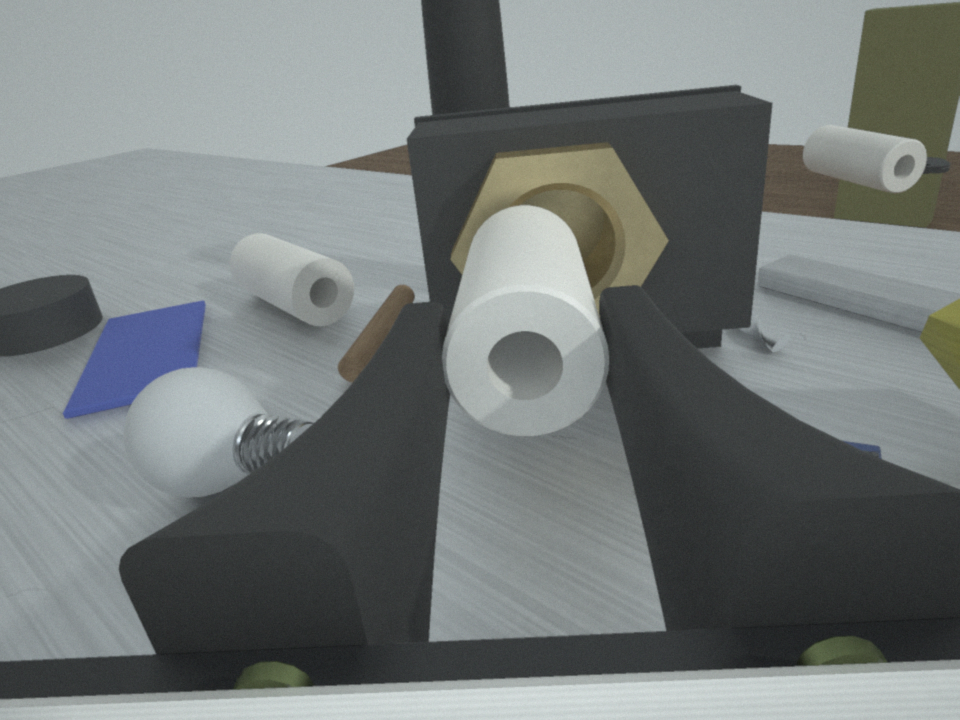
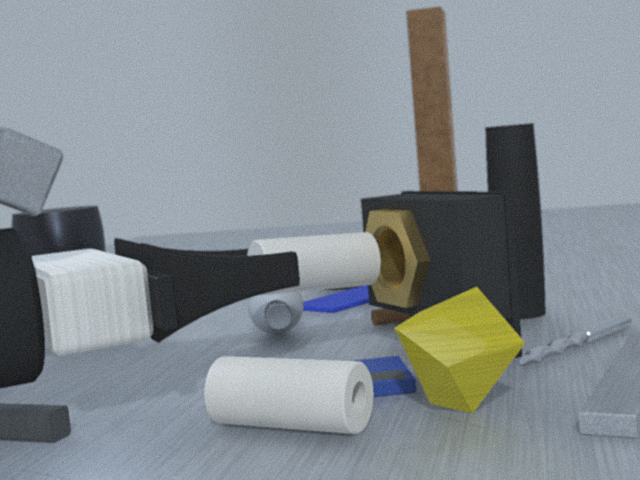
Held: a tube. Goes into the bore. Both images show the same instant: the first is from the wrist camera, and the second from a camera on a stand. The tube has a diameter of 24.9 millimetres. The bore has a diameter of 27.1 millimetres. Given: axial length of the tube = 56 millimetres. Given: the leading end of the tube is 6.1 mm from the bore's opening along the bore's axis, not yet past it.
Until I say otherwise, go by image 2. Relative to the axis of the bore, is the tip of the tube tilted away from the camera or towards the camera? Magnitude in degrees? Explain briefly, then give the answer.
If it were straight, the tube would be seen about 60° from end-on
It's seen about 61° from end-on
Its rear end leans 61 - 60 = 1° away from the camera, so its tip points towards the camera
So: 1 degree towards
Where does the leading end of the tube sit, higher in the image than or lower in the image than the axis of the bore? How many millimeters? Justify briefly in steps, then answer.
Tip at (367, 258), bore at (387, 258)
Gap along the axis ≈ 6.1 mm
Pushed straight in, it lands at (378, 256)
Its miss has a component of 2.9 px up in the image
Scale that way ≈ 2.12 px/mm
Offset = 2.9 / 2.12 = 1.4 mm
So: 1.4 mm higher
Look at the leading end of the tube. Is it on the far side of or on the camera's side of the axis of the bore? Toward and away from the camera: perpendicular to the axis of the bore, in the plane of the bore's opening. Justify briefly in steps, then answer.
Image 2: tip at (367, 258), bore at (387, 258)
Image 1: tip at (523, 261), bore at (558, 250)
Let g be the gap along the axis, d the offset away from image 2's camera, and s the offset downward in image 2
s ≈ -1.4 mm
In image 2 it looks 9.4 mm out along the axis: 0.86 g + 0.51 d = 9.4
In image 1 it looks -8.0 mm across the axis (right is positive): -1.0 d - 0.04 s = -8.0
Solving: g = 6.2 mm, d = 8.1 mm
So: far side
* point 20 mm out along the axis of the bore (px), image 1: (565, 280)
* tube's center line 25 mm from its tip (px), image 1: (524, 297)
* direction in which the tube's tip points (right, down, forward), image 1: [0.06, -0.41, 0.91]
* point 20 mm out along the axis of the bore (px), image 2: (350, 264)
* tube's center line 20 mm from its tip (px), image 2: (329, 261)
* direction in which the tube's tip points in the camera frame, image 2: [0.90, -0.07, 0.43]
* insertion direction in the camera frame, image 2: [0.88, -0.12, 0.45]
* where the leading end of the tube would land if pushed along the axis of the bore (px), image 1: (523, 252)
